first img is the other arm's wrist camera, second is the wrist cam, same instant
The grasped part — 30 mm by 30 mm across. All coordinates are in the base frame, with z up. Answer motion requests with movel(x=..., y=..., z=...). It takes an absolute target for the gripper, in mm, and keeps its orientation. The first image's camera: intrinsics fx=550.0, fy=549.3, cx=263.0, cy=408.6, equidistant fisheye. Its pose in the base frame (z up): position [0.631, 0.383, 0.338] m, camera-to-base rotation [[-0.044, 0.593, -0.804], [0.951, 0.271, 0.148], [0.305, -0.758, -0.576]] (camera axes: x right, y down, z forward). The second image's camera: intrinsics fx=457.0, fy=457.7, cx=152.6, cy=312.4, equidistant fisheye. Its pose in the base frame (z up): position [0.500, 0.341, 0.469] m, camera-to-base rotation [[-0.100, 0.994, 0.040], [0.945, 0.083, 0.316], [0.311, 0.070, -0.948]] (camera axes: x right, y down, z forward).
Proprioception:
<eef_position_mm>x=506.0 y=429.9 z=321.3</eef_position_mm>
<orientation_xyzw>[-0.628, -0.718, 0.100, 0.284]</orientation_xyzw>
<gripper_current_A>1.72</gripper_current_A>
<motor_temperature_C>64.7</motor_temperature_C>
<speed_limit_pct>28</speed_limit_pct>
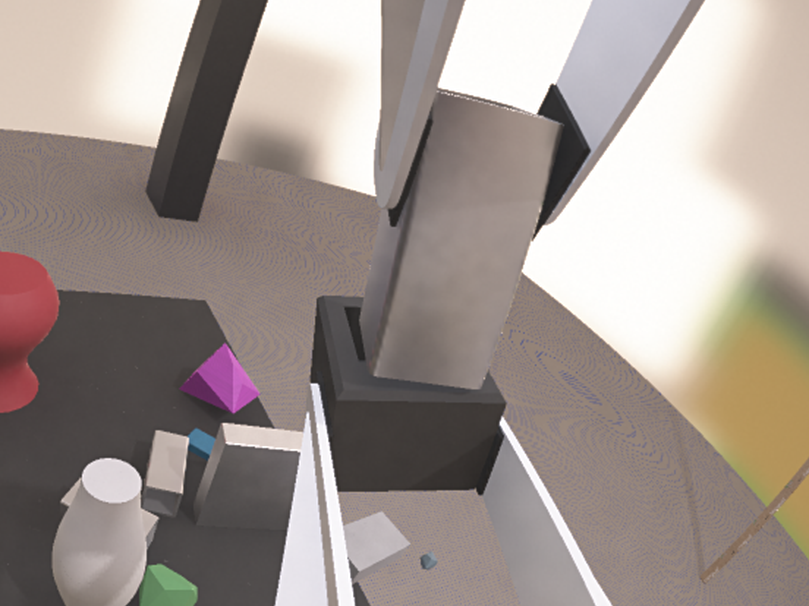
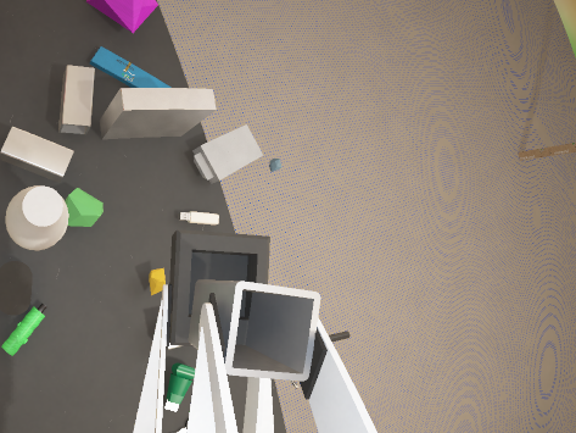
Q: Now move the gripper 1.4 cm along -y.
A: movel(x=506.0, y=415.9, z=321.3)
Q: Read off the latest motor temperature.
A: 64.7 C
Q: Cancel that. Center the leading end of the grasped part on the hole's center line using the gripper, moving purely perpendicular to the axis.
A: movel(x=492.1, y=428.9, z=321.5)
